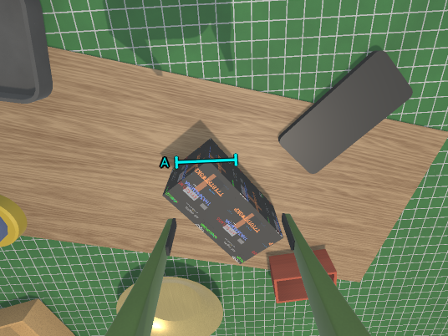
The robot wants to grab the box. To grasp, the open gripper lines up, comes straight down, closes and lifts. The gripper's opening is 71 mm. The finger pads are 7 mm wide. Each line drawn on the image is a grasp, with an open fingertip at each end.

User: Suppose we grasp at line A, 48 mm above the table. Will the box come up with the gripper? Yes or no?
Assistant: No
